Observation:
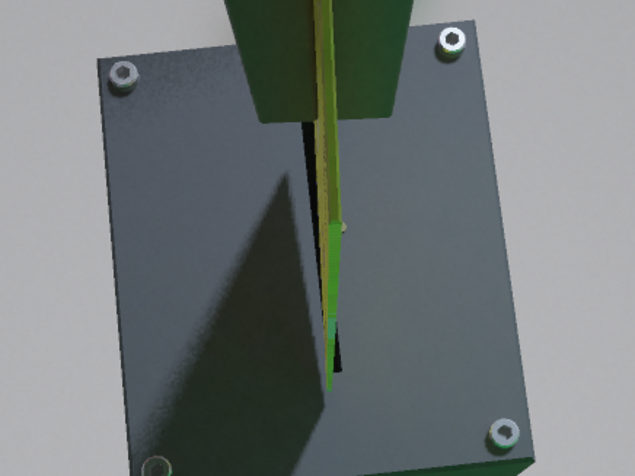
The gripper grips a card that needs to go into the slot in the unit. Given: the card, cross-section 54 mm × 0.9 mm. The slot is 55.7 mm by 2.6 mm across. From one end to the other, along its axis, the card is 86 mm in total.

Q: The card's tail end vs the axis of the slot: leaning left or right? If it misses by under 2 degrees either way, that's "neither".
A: neither
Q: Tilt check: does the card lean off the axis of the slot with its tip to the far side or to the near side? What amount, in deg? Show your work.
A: If it were straight, the card would be seen about 27° from end-on
It's seen about 18° from end-on
Its tail end leans 27 - 18 = 9° to the near side, so its tip points to the far side
Answer: far side, 9 degrees
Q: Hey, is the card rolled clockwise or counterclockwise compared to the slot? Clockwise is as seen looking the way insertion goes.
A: clockwise
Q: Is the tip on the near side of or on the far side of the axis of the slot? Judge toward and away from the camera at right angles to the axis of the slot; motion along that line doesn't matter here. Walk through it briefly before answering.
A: Tip at [322, 241], slot at [319, 230]
Gap along the axis ≈ 5.9 mm
Pushed straight in, it lands at [323, 256]
Its miss has a component of 26.6 px to the near side
Scale that way ≈ 5.07 px/mm
Offset = 26.6 / 5.07 = 5.2 mm
Answer: near side
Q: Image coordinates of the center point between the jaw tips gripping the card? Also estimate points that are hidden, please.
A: [321, 38]
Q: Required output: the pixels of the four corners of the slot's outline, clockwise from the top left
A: [297, 94], [311, 92], [342, 372], [328, 373]
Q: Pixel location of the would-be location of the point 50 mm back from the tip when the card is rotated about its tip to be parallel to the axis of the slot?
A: [306, 31]
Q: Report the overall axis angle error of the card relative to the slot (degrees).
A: 9 degrees
